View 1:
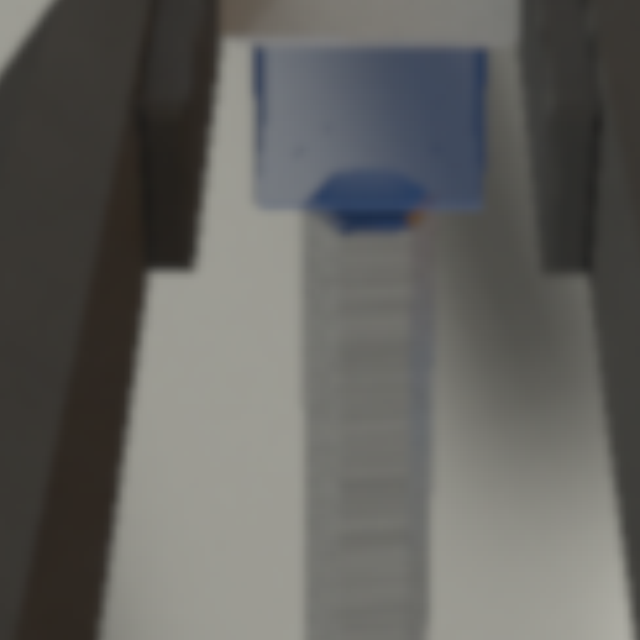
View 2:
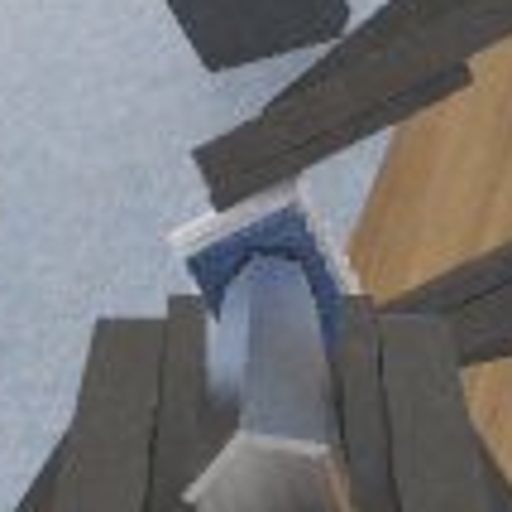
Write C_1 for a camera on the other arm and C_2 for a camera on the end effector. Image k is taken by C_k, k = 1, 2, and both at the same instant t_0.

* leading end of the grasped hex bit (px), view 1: [369, 194]
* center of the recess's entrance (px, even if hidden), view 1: [369, 162]
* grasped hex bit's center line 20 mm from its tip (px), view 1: [368, 472]
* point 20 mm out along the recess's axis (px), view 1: [367, 444]
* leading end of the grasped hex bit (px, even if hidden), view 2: [270, 296]
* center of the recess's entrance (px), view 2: [270, 293]
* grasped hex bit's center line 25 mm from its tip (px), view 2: [270, 334]
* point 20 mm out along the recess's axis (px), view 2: [270, 322]
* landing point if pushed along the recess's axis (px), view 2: [270, 293]
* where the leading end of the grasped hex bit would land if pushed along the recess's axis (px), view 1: [369, 162]
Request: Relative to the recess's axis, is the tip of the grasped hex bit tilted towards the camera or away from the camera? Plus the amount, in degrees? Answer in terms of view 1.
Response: 0.0 degrees
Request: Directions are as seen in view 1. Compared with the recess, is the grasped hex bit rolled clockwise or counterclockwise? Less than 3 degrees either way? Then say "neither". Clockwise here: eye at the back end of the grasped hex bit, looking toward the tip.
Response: clockwise
